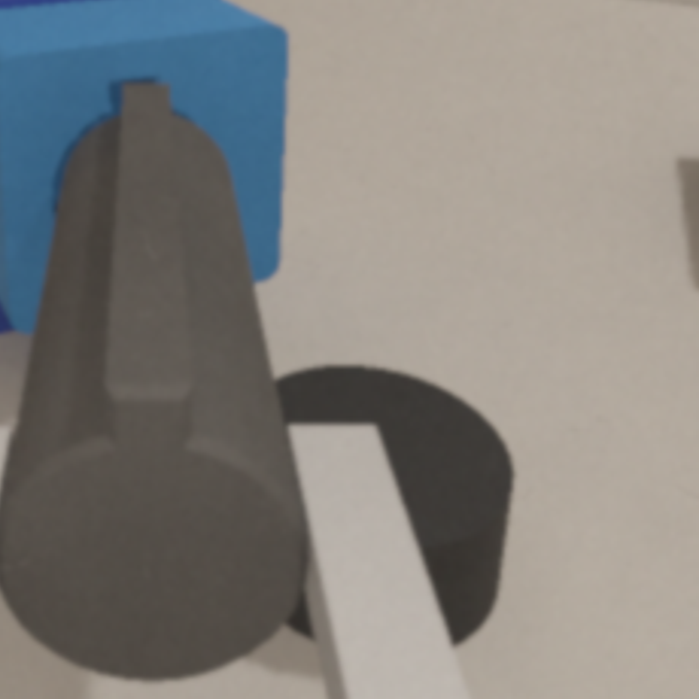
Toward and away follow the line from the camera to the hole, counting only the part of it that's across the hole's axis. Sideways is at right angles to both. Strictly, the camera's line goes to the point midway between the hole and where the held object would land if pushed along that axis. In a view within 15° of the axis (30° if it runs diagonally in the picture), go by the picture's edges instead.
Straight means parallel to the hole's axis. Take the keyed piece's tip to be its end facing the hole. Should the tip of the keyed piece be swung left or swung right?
It should be swung left.
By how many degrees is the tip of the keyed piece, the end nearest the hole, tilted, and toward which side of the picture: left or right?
17.0° to the right
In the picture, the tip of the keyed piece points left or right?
right
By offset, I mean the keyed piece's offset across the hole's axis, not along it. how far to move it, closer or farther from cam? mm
farther, 1.9 mm
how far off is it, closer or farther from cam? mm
closer, 1.9 mm
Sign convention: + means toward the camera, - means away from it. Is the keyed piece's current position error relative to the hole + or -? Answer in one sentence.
The error is +.
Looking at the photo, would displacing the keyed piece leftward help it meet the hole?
Yes
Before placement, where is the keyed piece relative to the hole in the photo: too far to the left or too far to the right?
It's too far to the right.
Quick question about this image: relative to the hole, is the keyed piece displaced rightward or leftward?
It's displaced rightward.
